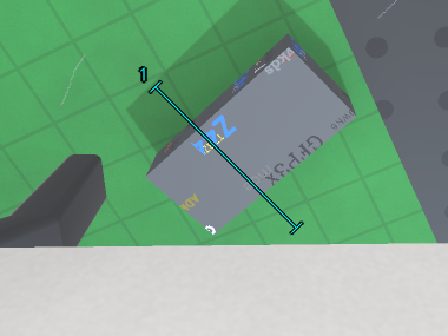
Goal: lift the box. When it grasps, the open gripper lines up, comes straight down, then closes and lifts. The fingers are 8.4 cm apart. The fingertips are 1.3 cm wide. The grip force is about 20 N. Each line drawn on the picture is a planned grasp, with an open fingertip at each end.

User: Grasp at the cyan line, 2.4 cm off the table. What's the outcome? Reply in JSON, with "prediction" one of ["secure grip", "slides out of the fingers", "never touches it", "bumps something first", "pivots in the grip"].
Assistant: {"prediction": "never touches it"}
